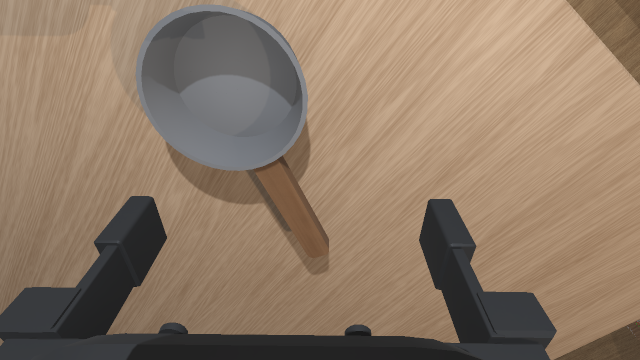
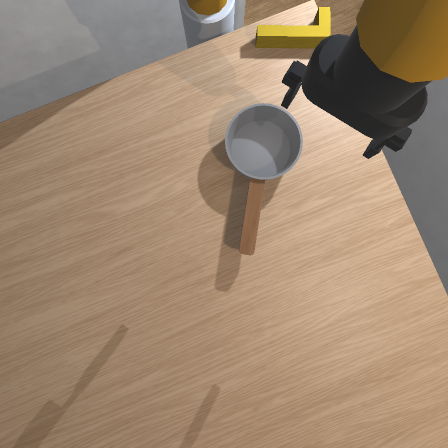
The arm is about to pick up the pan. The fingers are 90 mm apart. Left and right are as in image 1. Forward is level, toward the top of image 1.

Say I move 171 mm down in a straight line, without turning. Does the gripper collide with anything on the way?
Yes
